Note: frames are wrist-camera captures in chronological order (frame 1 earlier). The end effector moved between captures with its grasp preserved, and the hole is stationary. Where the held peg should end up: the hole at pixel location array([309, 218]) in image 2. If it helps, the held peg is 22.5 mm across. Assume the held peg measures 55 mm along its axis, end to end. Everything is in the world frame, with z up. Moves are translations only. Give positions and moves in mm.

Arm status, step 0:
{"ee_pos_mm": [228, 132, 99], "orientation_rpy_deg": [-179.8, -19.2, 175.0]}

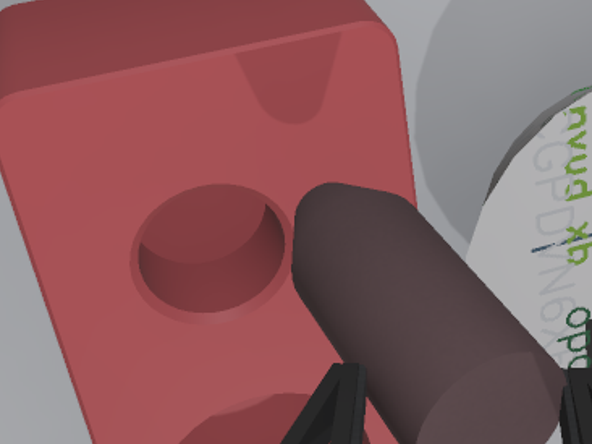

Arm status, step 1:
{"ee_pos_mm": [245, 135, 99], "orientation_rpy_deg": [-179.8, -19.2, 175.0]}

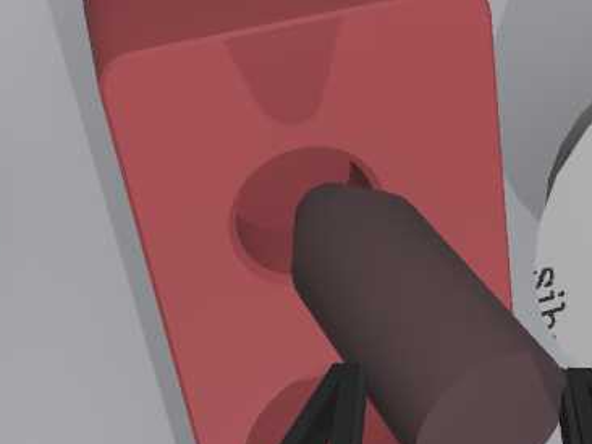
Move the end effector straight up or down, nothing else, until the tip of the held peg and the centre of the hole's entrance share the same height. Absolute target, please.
[245, 135, 87]

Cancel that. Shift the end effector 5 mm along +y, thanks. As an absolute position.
[245, 140, 99]

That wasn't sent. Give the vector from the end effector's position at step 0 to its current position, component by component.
[17, 3, 0]

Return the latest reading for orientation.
[-179.8, -19.2, 175.0]
